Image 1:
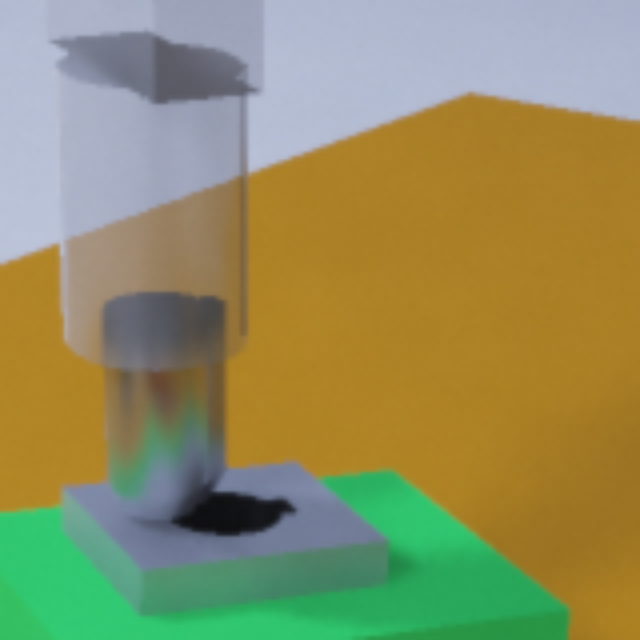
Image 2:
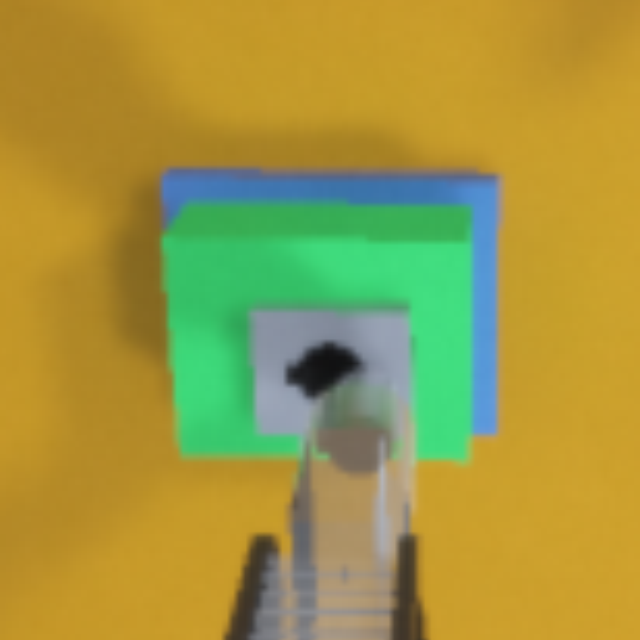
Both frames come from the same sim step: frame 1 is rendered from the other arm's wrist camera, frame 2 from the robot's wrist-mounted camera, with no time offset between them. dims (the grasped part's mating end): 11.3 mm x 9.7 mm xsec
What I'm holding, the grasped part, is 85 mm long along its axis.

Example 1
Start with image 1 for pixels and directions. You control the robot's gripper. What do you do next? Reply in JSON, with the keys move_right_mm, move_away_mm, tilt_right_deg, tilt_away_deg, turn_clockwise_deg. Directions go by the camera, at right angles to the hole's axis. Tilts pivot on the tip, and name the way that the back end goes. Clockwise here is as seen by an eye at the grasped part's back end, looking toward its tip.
{"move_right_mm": 6.0, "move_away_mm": 0.4, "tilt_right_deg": 3, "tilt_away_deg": 1, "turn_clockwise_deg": 0}
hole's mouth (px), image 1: [223, 513]
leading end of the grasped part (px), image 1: [158, 506]
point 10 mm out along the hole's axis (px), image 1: [227, 412]
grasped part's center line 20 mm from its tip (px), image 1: [155, 301]
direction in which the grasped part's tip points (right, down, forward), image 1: [0.01, 0.91, 0.42]
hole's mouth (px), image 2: [331, 375]
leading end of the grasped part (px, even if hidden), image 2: [367, 389]
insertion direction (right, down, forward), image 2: [0.05, -0.40, 0.91]
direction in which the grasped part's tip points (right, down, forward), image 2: [0.00, -0.41, 0.91]
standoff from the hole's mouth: 1 mm
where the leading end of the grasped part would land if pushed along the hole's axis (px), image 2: [368, 388]
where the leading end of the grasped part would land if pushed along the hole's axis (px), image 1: [158, 512]

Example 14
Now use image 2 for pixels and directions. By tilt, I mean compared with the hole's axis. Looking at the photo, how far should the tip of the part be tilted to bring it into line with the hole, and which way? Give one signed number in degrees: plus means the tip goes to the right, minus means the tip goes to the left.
3°

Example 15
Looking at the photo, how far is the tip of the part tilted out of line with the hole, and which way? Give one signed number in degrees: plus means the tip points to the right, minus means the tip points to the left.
-3°
